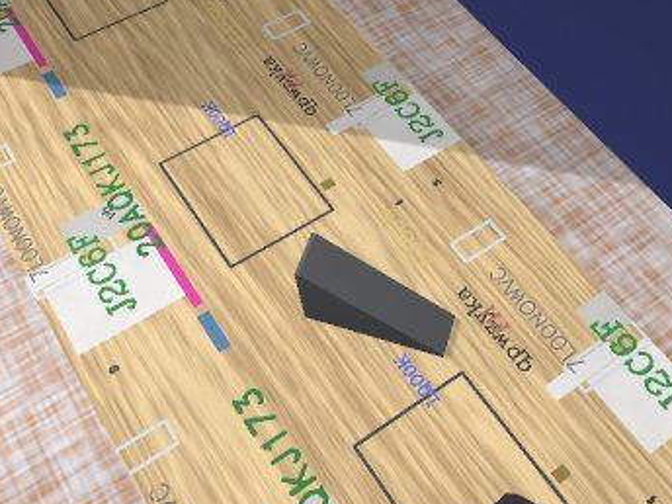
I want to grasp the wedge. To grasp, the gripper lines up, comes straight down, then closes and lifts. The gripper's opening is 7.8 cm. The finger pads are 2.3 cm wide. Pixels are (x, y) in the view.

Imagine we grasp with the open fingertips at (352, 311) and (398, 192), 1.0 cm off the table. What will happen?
A finger hits the wedge on the way in.
